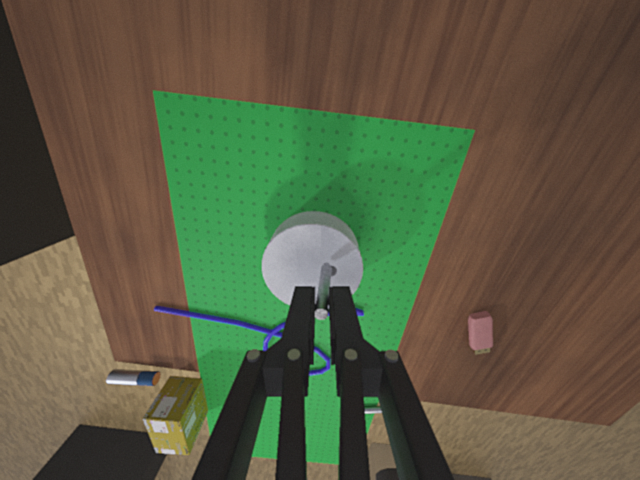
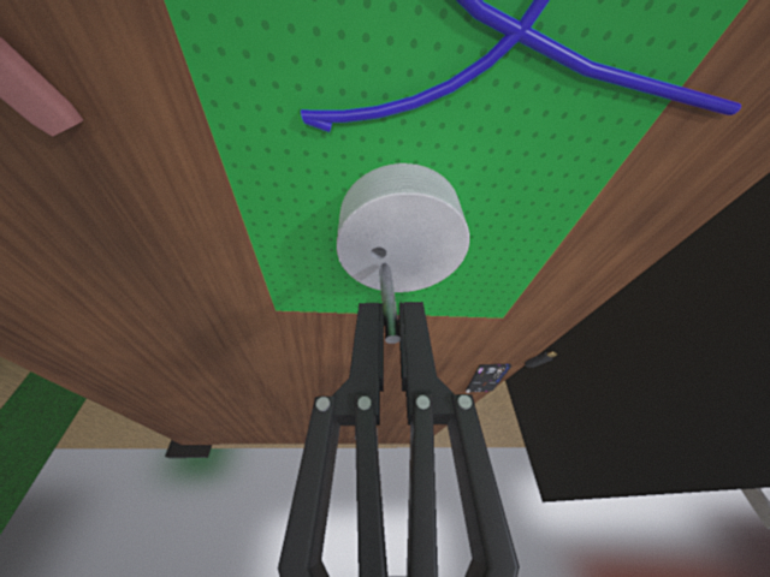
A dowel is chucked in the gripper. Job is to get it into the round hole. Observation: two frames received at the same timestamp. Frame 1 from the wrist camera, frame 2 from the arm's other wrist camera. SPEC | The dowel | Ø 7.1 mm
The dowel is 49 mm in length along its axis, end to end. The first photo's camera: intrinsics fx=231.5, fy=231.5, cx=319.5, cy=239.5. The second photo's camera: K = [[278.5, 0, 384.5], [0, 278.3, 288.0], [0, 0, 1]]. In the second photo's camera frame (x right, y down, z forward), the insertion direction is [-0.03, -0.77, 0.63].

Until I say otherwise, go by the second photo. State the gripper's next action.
Tilt the dowel's back end 3° left, pivoting on its tip. Move the dowel 3.1 mm left and 6.8 mm toward the camera. Then slide it straight in.
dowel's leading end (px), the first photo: [326, 265]
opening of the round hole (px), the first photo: [330, 271]
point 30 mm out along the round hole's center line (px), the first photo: [331, 297]
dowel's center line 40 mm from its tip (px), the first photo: [322, 303]
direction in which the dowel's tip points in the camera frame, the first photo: [0.08, -0.42, 0.90]
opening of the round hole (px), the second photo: [378, 253]
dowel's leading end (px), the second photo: [384, 265]
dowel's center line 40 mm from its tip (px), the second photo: [391, 324]
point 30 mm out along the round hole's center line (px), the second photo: [379, 294]
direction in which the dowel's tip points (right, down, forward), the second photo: [-0.08, -0.77, 0.64]
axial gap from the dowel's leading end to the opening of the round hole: 3.2 mm
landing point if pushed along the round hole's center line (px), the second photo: [384, 261]
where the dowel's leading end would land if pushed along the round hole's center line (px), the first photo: [326, 262]
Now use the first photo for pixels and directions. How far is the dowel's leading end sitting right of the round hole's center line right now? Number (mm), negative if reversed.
-2.9
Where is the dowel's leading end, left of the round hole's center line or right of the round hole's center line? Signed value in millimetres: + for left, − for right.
+2.9
